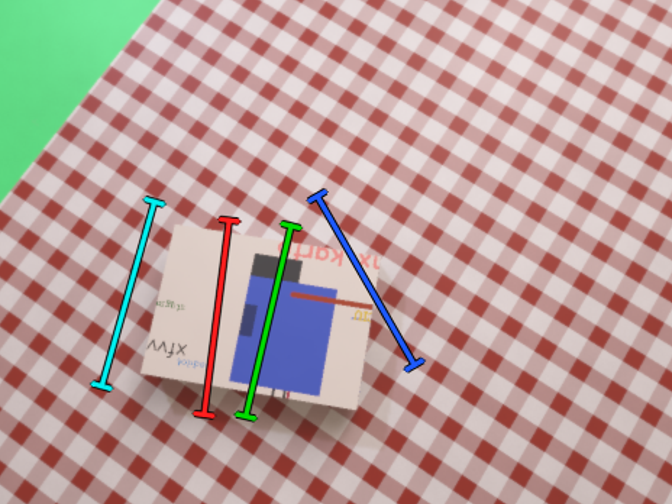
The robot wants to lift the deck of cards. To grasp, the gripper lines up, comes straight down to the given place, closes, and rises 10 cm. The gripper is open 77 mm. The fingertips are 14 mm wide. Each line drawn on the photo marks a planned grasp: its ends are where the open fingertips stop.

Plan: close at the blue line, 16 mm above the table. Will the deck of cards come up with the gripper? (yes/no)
no
